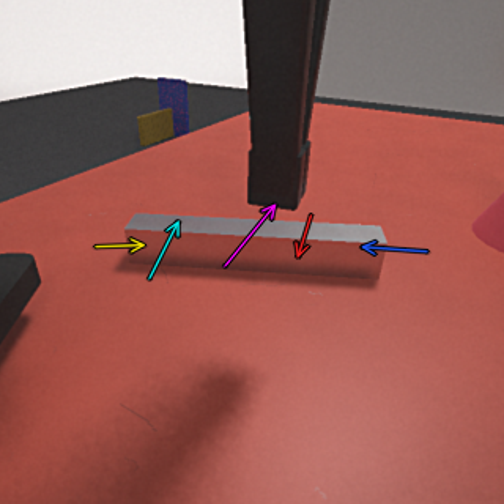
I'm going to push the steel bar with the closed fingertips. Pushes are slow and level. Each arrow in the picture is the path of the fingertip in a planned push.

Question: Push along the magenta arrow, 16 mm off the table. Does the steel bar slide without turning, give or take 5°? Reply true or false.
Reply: false
